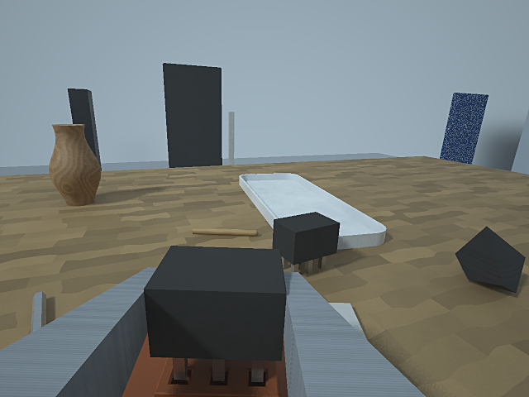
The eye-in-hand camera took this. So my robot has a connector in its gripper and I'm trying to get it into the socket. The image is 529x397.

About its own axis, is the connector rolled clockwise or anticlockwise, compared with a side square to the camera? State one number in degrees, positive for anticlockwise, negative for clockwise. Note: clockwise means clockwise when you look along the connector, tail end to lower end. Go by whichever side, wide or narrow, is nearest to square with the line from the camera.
-7.1

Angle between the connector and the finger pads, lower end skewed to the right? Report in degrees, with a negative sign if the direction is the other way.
0.0

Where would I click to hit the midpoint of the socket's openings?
(221, 360)

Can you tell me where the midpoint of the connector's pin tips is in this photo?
(221, 360)

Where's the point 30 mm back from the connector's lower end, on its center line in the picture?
(221, 282)

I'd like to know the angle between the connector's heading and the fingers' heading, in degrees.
90.0°

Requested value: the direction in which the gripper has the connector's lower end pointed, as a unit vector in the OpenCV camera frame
[-0.03, 0.95, 0.31]

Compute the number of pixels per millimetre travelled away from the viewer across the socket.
2.4

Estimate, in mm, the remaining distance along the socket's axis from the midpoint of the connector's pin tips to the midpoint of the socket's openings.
0 mm

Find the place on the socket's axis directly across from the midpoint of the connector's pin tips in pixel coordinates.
(221, 360)

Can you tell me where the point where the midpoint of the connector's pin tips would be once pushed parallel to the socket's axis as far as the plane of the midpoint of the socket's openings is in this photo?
(221, 361)
